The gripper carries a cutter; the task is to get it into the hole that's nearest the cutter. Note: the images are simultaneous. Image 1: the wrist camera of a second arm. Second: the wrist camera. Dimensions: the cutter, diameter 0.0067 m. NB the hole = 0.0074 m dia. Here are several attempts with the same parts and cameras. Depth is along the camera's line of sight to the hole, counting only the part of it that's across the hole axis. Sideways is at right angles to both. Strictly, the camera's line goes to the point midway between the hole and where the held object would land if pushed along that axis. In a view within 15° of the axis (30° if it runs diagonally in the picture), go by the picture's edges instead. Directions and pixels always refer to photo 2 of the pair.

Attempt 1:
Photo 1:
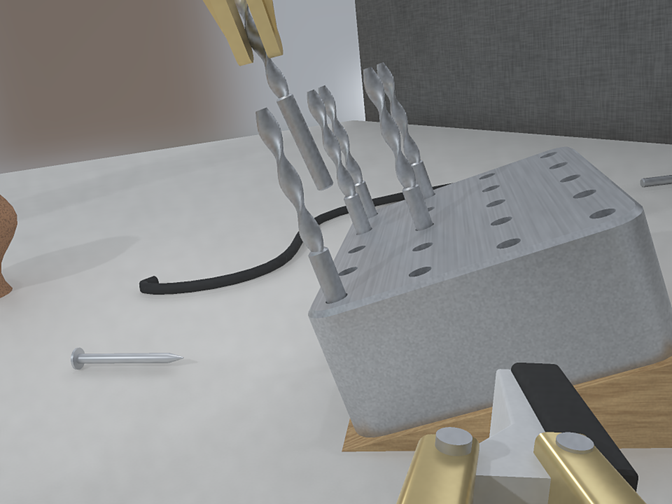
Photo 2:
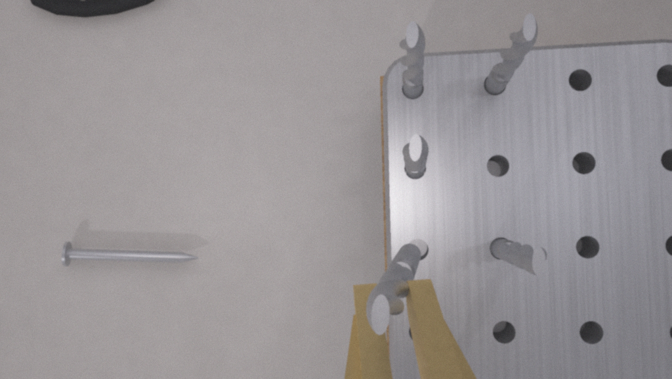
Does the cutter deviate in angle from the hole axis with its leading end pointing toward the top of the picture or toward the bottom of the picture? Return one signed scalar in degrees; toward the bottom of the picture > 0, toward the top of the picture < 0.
-3

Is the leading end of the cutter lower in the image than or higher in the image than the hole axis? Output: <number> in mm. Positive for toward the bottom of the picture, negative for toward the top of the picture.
0.1
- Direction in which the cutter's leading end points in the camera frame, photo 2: [0.19, -0.01, 0.98]

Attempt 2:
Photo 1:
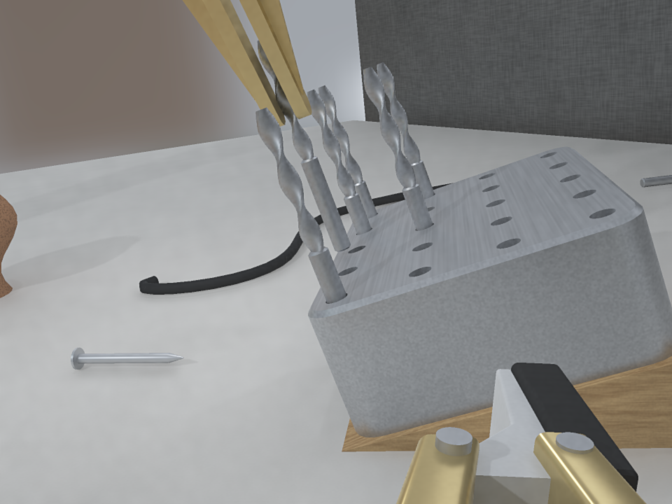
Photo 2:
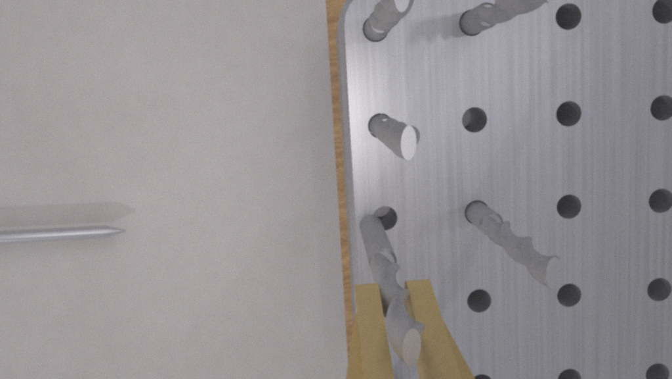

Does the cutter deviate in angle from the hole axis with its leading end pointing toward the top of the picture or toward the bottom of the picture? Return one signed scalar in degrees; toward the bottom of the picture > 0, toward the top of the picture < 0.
-2

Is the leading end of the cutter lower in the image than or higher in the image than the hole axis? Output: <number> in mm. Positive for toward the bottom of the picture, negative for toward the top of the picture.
1.6
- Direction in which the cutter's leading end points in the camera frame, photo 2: [-0.02, -0.18, 0.98]

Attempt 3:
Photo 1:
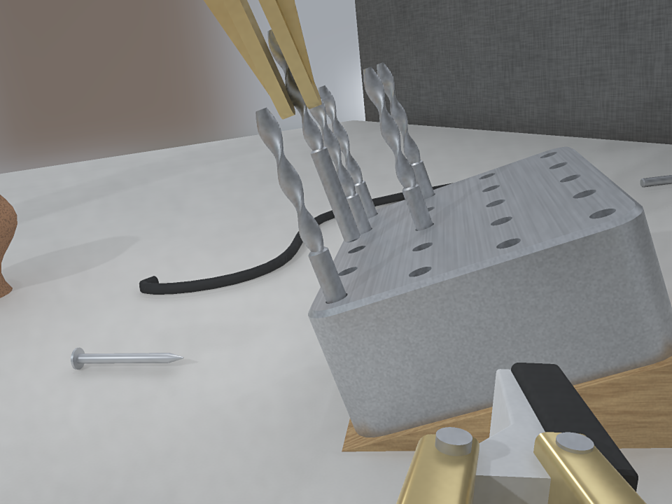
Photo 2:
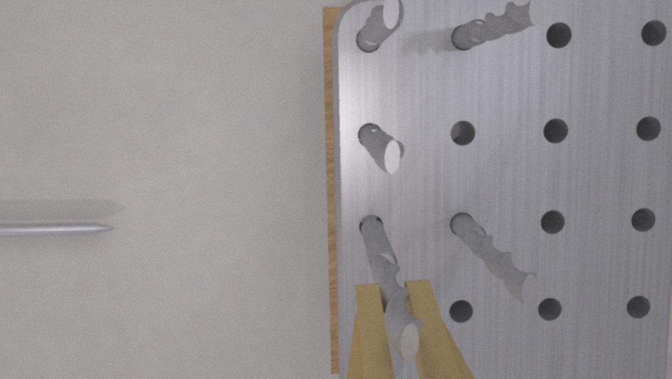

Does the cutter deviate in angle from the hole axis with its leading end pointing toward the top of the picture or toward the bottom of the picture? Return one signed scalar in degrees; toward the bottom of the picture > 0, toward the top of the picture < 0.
0

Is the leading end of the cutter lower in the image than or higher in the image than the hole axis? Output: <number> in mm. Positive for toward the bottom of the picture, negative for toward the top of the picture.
0.0
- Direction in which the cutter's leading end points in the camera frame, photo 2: [-0.01, -0.15, 0.99]

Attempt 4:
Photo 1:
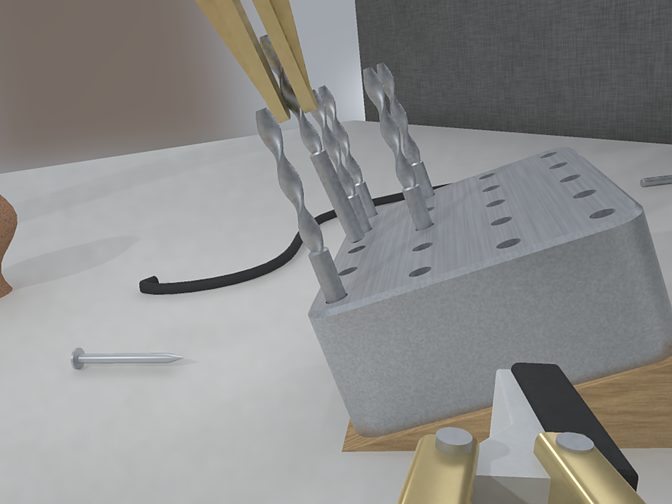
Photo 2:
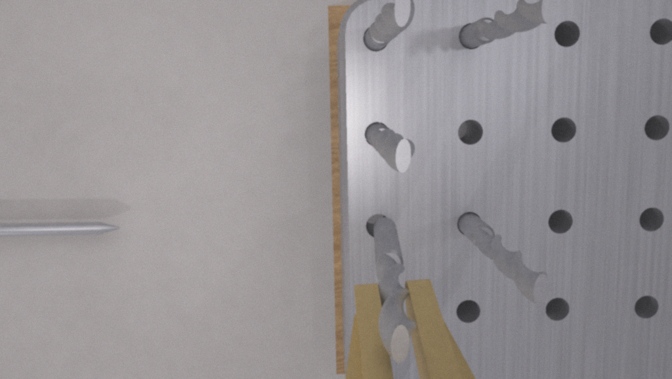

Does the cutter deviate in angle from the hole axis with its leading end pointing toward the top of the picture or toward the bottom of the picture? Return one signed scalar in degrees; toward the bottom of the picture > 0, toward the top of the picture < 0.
-1

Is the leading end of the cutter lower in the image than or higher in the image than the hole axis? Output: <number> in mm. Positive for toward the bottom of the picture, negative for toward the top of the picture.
-0.2
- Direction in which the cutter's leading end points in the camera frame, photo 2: [0.06, -0.16, 0.99]

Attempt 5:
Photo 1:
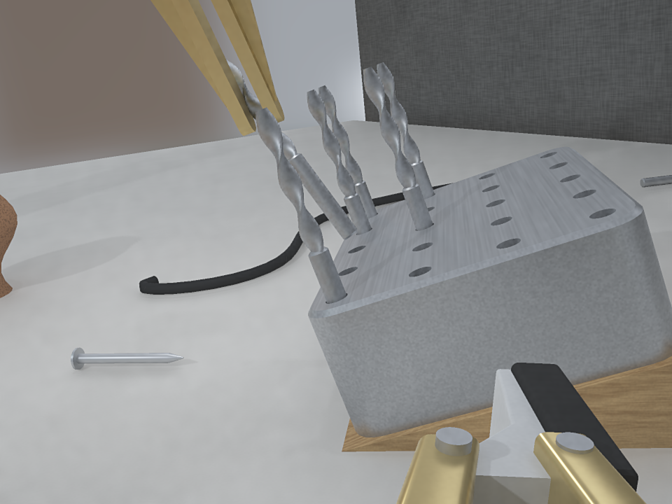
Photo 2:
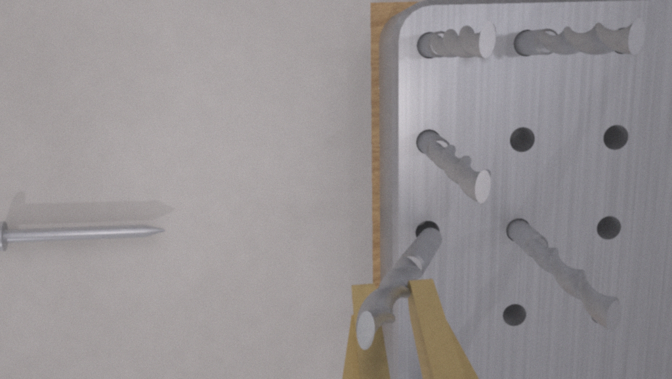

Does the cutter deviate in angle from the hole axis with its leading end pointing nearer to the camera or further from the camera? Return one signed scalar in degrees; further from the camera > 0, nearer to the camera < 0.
14

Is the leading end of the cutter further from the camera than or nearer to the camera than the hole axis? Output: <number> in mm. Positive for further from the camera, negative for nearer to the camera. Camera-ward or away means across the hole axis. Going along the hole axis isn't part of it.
0.1
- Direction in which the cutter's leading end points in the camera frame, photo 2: [0.29, -0.10, 0.95]

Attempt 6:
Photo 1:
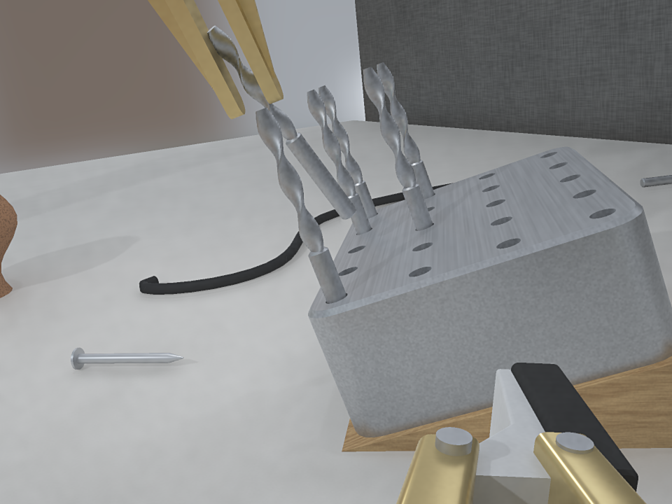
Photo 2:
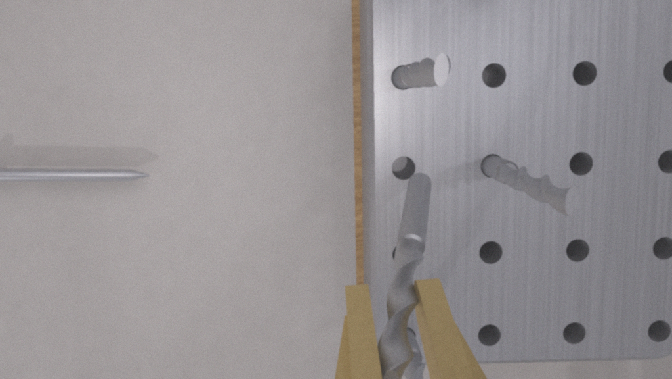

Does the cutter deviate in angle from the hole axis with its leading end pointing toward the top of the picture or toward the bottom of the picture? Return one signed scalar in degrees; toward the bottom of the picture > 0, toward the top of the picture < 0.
-16

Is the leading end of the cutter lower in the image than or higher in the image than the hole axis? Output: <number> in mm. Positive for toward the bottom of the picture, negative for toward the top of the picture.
2.4
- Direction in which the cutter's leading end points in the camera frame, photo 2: [0.19, -0.41, 0.89]
